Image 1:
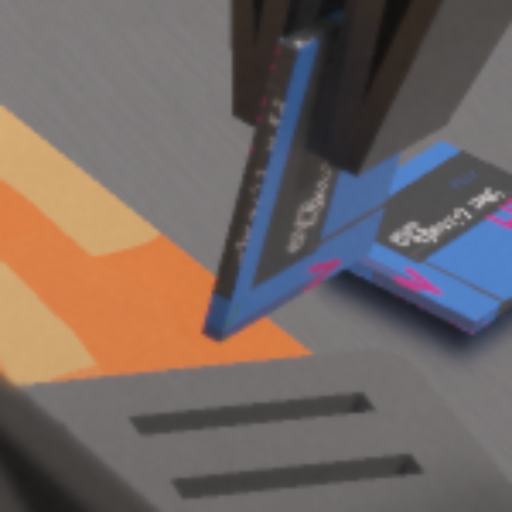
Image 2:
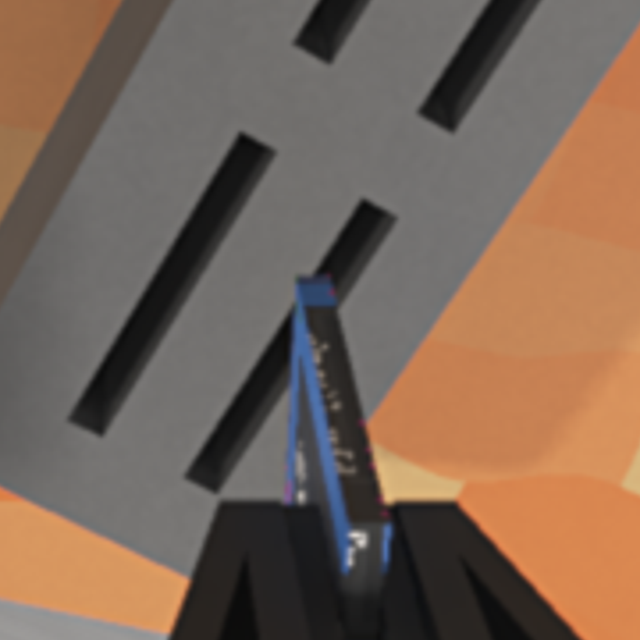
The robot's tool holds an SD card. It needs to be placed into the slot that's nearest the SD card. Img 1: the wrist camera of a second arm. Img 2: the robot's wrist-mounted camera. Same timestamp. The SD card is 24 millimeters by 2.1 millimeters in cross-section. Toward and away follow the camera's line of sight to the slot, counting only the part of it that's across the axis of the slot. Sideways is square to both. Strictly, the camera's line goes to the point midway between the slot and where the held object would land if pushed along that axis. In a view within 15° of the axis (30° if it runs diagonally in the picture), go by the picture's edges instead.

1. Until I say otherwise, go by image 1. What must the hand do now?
Turn the SD card 29° clockwise, as seen from its rear end. Then push it straight in.
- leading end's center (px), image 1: [287, 293]
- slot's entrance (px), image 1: [252, 413]
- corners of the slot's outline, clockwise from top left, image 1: [127, 416], [362, 392], [377, 410], [140, 435]
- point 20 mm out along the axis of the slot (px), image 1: [302, 250]
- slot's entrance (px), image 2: [286, 352]
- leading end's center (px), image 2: [303, 445]
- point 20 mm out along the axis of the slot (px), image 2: [305, 483]
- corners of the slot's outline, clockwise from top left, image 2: [362, 197], [399, 217], [217, 495], [182, 477]
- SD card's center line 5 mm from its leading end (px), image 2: [309, 481]
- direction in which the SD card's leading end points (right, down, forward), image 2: [0.00, -0.51, 0.86]
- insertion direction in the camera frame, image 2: [0.02, -0.50, 0.86]
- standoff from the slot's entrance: 14.8 mm
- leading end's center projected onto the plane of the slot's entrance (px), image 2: [289, 351]
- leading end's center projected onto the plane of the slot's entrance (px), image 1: [250, 412]
